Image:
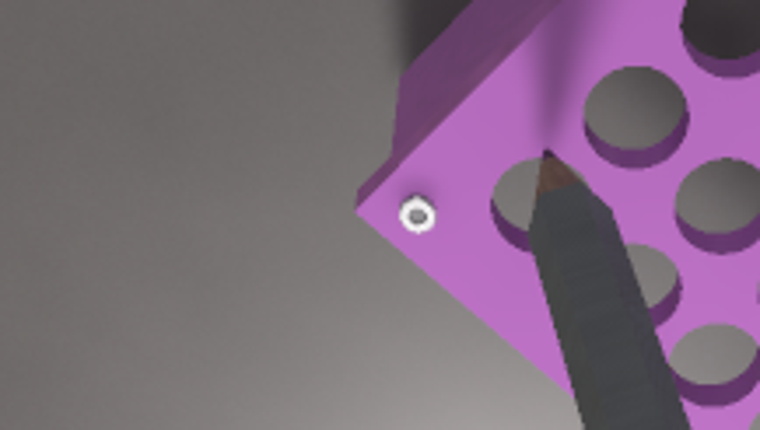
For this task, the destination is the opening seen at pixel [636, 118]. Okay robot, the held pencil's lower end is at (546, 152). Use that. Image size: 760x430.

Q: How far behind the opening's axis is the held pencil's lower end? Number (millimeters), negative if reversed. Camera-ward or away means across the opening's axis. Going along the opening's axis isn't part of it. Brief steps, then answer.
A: Leading end at (546, 152), opening at (636, 118)
Gap along the axis ≈ 0.2 mm
Pushed straight in, it lands at (546, 151)
Its miss has a component of 25.3 px away from the viewer
Scale that way ≈ 7.98 px/mm
Offset = 25.3 / 7.98 = 3.2 mm
=> +3.2
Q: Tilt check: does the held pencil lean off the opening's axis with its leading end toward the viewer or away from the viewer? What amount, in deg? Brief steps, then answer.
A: If it were straight, the held pencil would be seen about 24° from end-on
It's seen about 29° from end-on
Its back end leans 29 - 24 = 5° away from the viewer, so its leading end points toward the viewer
=> Toward, 5 degrees
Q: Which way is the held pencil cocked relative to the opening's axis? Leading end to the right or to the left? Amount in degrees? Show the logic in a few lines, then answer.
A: Leading end at (546, 152)
50 mm back along its center line: (624, 389)
If it were straight, that would be at (556, 364)
The difference has a component of 64.3 px to the right
At about 9.93 px/mm, that's 64.3 / 9.93 = 6.5 mm
Its back end leans asin(6.5 / 50) = 7° that way, so its leading end points to the left
=> Left, 7 degrees
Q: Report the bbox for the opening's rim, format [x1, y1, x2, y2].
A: [582, 66, 689, 169]
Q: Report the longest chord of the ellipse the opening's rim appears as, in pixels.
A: 107 px
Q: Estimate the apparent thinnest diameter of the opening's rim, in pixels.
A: 103 px
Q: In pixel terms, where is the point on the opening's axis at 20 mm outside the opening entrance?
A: (646, 191)
